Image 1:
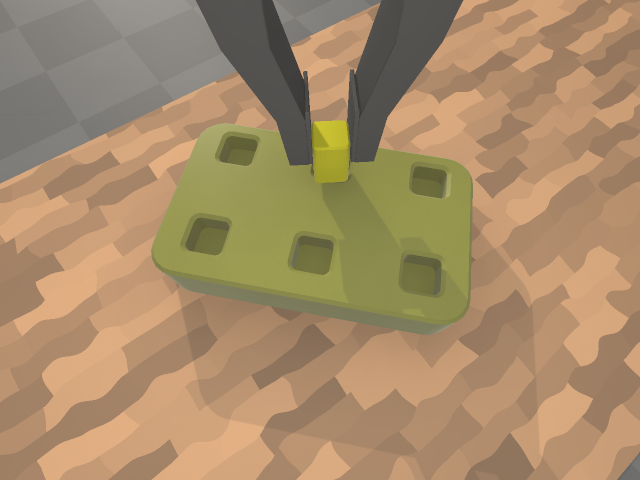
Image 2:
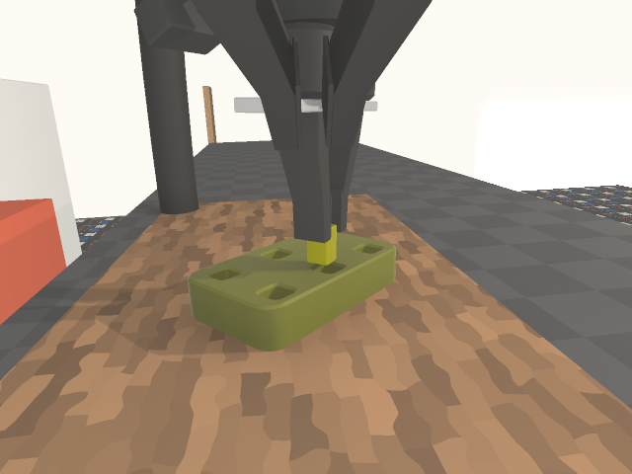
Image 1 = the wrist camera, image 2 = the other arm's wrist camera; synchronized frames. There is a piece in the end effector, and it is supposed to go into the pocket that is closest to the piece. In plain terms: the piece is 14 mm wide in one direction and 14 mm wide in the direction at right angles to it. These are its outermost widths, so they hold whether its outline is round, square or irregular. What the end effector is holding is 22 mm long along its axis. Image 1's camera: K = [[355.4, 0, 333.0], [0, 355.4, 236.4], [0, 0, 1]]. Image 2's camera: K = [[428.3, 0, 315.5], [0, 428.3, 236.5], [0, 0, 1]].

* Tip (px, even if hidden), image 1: (330, 169)
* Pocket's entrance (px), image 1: (332, 164)
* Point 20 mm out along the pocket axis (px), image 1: (333, 133)
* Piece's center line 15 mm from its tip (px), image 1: (330, 145)
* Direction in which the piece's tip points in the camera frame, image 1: [-0.01, 0.44, 0.90]
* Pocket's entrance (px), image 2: (328, 267)
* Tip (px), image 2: (321, 260)
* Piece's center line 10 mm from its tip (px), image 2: (321, 244)
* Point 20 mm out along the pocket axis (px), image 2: (327, 234)
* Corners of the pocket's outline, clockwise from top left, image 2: (310, 268), (326, 260), (345, 265), (330, 273)
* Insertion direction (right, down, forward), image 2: [0.03, 0.96, 0.29]
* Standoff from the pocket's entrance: 2.7 mm
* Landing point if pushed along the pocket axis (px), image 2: (321, 265)
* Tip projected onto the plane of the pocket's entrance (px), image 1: (330, 173)
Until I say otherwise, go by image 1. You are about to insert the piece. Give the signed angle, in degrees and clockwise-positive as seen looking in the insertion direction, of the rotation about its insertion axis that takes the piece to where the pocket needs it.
+14°
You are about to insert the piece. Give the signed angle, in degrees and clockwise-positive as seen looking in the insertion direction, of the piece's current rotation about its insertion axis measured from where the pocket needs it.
-14°
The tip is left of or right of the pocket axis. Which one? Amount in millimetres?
Left, 0.9 mm
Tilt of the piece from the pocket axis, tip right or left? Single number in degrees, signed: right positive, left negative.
+1
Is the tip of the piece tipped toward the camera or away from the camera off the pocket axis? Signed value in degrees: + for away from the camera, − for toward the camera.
-2
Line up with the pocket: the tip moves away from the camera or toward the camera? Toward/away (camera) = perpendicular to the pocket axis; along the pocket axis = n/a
Away
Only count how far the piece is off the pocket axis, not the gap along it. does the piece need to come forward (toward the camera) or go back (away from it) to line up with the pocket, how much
back, 4.9 mm
